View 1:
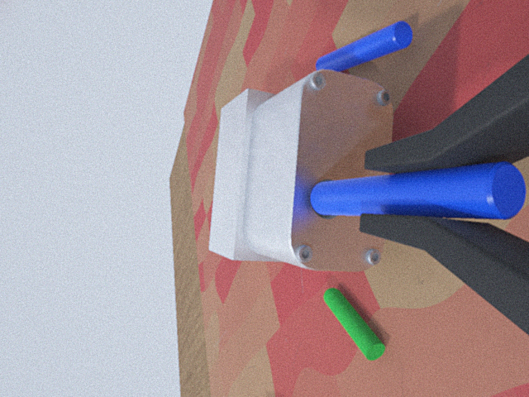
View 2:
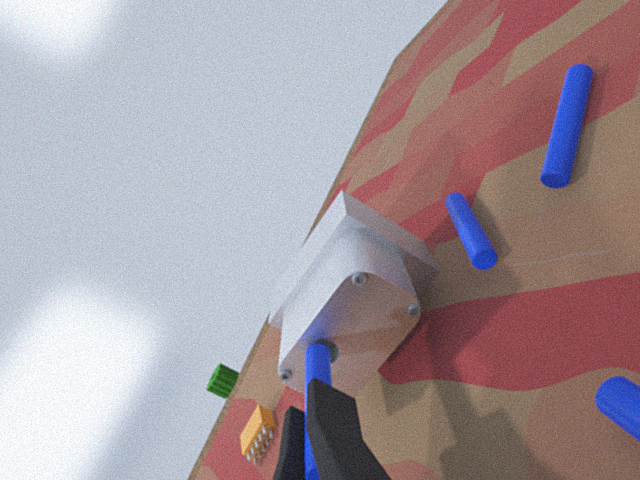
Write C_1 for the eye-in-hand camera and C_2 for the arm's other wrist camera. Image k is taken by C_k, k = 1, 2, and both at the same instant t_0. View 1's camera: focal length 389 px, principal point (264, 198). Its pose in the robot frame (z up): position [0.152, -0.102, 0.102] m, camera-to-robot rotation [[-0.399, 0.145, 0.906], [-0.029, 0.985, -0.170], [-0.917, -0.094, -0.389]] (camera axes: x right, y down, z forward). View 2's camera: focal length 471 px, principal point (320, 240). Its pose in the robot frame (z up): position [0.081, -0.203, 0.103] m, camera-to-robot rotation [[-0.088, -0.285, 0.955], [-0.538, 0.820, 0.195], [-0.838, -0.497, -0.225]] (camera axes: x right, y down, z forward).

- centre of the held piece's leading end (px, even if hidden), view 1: (323, 198)
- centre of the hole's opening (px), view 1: (328, 199)
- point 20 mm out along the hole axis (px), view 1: (366, 198)
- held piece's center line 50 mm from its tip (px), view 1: (454, 192)
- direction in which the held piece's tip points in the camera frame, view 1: [-0.40, 0.02, 0.92]
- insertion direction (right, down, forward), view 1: [-0.39, 0.01, 0.92]
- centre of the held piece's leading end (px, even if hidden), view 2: (317, 353)
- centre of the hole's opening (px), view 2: (323, 353)
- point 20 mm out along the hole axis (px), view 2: (324, 384)
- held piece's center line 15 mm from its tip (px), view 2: (318, 376)
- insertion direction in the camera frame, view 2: [-0.01, -0.39, 0.92]
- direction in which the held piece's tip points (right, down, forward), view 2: [-0.03, -0.39, 0.92]
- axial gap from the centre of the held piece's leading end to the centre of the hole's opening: 2.4 mm
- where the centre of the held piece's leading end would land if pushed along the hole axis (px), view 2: (317, 349)
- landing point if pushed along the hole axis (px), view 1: (320, 198)

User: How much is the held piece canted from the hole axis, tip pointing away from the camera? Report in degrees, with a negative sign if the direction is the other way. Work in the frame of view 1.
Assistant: -1

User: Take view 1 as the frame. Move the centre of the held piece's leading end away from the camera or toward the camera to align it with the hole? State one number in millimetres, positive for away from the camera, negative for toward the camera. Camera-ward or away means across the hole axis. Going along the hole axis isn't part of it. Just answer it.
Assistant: 3.2

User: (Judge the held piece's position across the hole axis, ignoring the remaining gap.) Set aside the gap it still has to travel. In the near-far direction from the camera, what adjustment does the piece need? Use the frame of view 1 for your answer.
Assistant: Move it farther from the camera.

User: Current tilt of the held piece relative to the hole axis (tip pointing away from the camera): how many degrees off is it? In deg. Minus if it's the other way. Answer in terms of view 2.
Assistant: 0

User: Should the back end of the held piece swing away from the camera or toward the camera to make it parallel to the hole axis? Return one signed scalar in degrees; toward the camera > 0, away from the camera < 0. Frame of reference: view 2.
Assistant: 0

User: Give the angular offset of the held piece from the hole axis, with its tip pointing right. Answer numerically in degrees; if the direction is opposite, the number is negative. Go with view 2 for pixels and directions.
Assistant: -1
